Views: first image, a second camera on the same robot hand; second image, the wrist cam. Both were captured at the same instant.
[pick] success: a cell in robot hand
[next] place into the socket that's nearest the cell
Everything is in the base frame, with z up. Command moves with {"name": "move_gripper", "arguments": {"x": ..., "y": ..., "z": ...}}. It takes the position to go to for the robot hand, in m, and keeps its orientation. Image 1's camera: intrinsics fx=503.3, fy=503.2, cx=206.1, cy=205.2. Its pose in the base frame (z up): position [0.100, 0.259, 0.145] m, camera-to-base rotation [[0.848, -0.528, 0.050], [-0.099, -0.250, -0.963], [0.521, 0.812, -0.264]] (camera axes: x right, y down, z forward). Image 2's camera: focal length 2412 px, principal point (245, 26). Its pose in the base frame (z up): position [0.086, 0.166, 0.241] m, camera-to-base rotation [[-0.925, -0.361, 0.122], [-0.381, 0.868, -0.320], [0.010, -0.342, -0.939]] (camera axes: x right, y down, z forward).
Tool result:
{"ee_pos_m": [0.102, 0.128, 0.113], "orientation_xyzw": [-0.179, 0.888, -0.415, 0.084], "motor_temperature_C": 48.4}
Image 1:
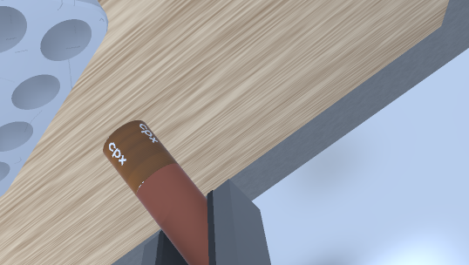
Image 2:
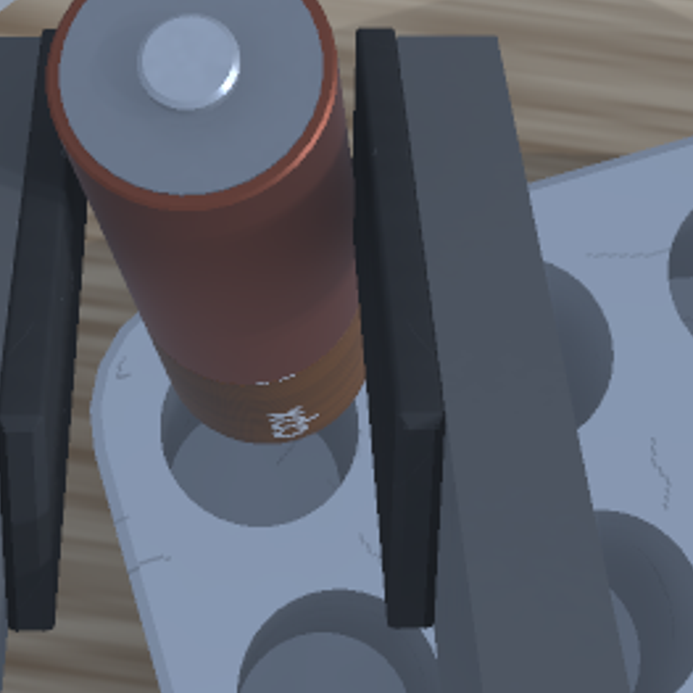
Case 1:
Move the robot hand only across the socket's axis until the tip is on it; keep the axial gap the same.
{"name": "move_gripper", "arguments": {"x": 0.102, "y": 0.127, "z": 0.113}}
